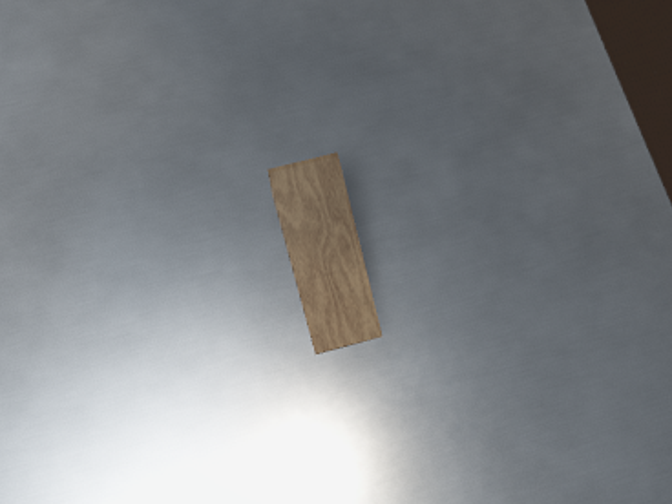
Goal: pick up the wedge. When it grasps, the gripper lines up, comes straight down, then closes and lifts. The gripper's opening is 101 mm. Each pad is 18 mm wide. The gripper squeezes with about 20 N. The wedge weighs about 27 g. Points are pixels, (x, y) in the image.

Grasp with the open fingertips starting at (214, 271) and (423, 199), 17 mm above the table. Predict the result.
It's held firmly, and lifts cleanly.
